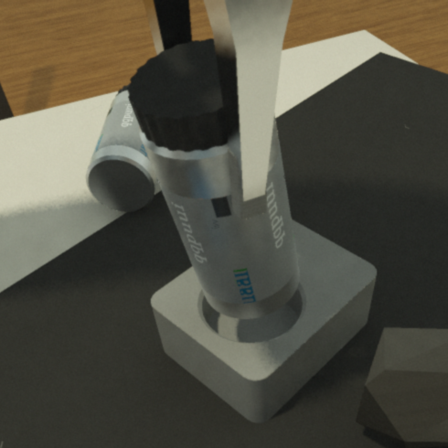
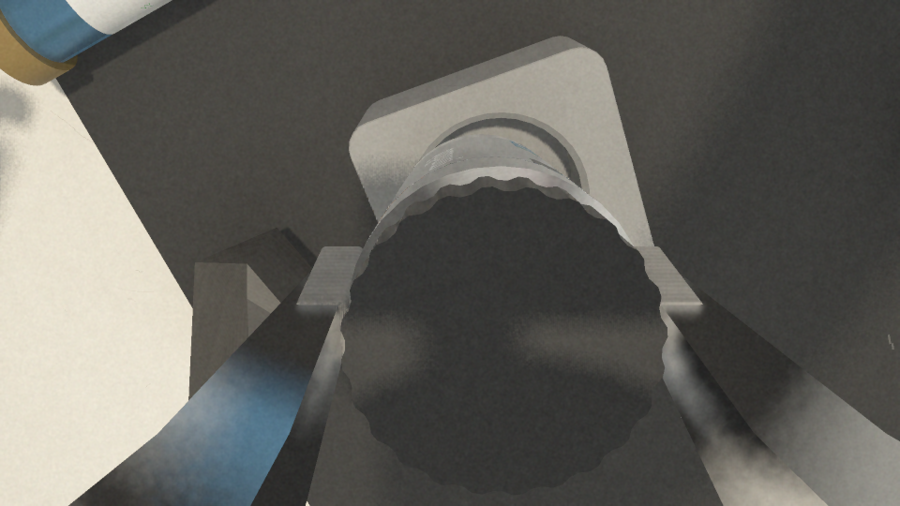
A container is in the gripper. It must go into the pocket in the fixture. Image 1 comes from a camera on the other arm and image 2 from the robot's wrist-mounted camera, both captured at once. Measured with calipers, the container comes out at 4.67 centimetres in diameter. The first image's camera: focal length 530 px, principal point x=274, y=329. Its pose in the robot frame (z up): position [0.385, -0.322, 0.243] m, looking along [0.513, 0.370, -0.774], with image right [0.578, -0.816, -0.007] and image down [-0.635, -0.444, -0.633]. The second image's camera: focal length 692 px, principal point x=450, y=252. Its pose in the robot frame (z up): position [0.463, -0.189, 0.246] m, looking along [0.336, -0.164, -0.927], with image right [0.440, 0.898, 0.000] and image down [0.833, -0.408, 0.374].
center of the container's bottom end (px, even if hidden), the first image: x=251, y=281
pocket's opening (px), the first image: x=252, y=300
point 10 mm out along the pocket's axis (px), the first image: x=251, y=287
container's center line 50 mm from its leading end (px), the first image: x=230, y=203
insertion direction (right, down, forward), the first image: [0.01, 0.63, 0.77]
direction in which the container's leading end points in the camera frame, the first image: [0.14, 0.56, 0.82]
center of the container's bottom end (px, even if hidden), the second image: x=480, y=217
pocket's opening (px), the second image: x=499, y=203
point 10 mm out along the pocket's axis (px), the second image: x=501, y=213
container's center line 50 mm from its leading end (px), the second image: x=487, y=257
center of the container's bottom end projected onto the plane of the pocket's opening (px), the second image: x=477, y=194
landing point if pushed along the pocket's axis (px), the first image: x=253, y=311
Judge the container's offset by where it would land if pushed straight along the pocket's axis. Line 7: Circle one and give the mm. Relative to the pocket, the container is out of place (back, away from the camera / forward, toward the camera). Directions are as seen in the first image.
Forward, toward the camera, 7 mm
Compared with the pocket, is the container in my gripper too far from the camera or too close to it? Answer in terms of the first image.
It's too close to the camera.
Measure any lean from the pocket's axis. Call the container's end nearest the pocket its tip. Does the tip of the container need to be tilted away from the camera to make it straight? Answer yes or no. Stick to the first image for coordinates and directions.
no
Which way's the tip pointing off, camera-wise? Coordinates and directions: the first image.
Away from the camera.
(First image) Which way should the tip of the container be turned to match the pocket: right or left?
Left
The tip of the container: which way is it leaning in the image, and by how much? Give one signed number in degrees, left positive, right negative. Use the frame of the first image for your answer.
-8°
